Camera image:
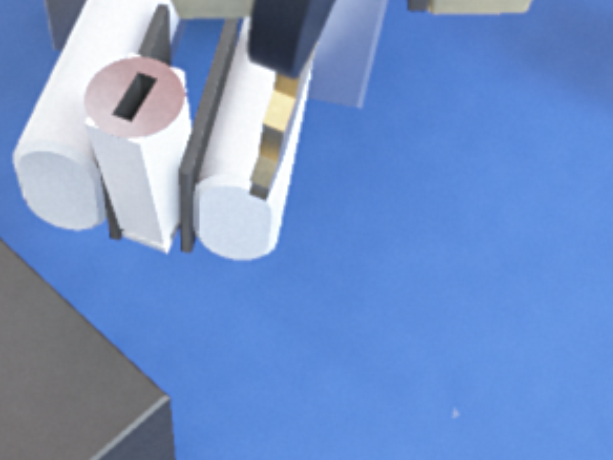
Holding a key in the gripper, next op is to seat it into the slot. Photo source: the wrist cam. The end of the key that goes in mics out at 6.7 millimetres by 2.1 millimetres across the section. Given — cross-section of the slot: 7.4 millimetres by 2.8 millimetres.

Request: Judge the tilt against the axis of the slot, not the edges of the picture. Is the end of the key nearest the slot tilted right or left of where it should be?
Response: left
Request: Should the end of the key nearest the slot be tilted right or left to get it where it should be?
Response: right
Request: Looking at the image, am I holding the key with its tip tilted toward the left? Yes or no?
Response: Yes
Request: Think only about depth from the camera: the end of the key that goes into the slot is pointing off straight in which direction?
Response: Away from the camera
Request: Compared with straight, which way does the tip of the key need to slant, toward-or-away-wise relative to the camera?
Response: Toward the camera
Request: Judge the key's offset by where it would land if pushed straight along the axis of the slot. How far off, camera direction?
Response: 21.6 mm too close to the camera.
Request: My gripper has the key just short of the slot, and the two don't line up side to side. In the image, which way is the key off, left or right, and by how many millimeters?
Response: Right, 12.9 mm
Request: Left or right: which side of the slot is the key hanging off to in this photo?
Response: right
